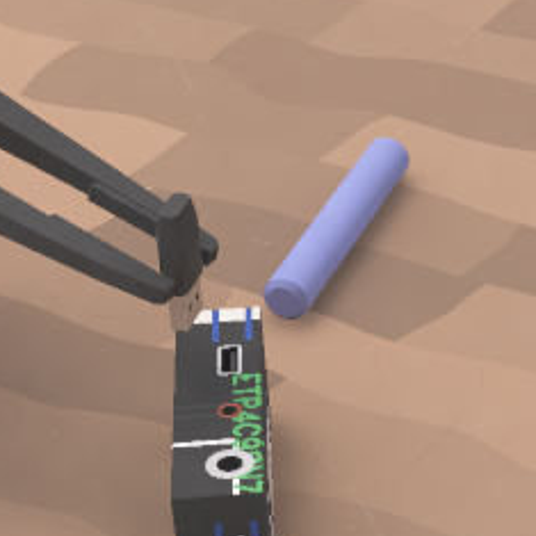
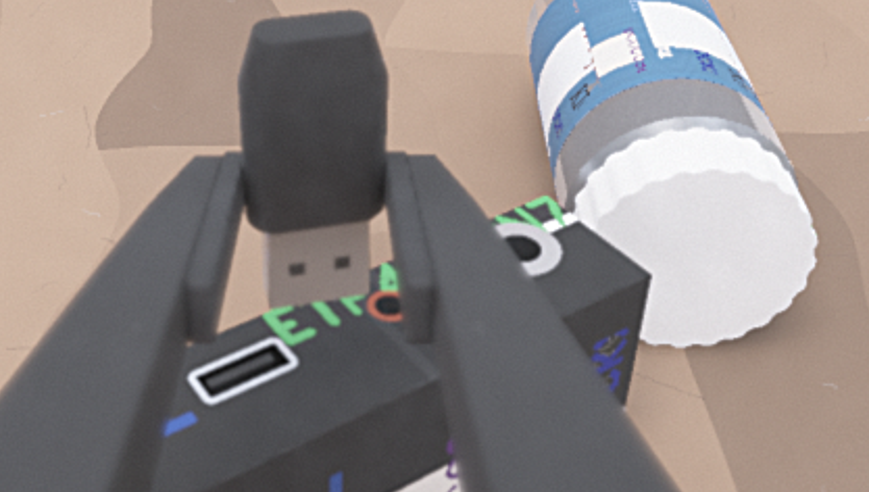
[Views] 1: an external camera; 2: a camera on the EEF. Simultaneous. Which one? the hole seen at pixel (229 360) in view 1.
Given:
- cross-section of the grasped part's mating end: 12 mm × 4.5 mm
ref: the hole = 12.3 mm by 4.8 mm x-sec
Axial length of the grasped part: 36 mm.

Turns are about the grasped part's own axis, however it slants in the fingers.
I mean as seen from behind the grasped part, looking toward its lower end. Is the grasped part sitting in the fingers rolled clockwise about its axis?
No
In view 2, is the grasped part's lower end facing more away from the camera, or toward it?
Away
